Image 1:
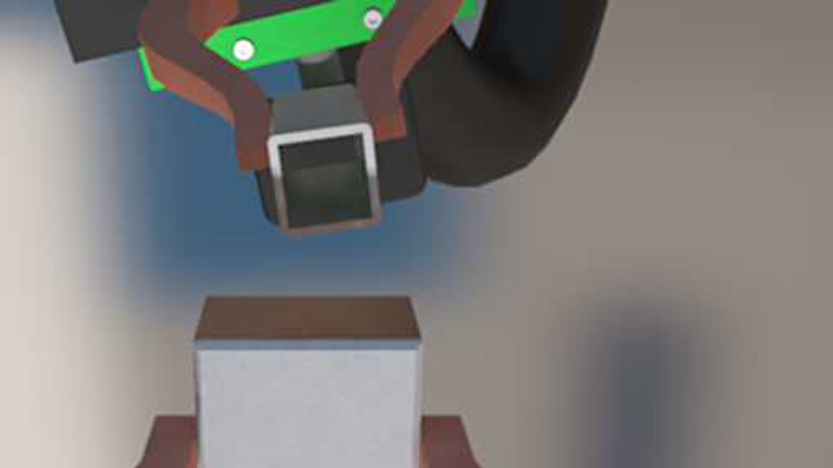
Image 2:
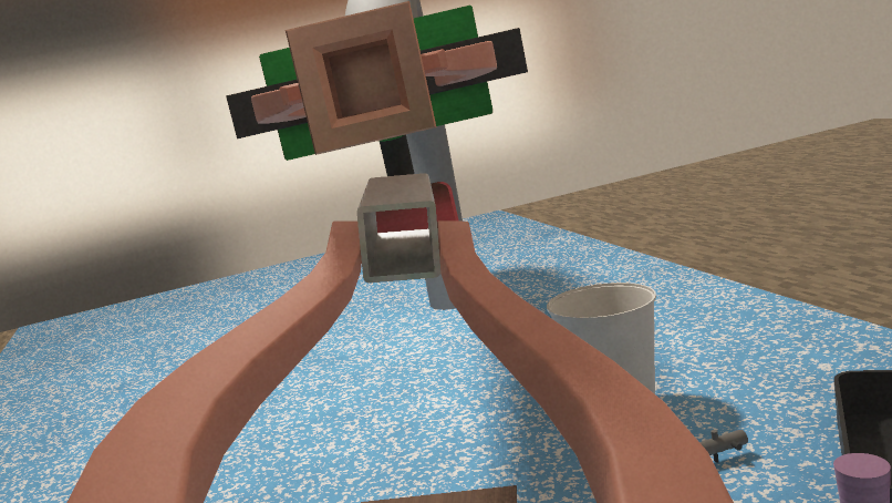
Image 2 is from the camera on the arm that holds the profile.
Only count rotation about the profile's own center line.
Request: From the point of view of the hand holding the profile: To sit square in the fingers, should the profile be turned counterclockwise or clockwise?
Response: clockwise

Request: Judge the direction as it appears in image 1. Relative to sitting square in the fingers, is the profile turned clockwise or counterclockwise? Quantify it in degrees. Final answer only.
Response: 5.0 deg clockwise

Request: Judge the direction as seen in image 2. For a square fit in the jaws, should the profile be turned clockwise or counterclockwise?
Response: clockwise

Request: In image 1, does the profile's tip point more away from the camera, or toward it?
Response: toward

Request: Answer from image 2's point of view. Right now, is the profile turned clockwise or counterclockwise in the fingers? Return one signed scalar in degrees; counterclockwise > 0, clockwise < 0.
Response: 5.0
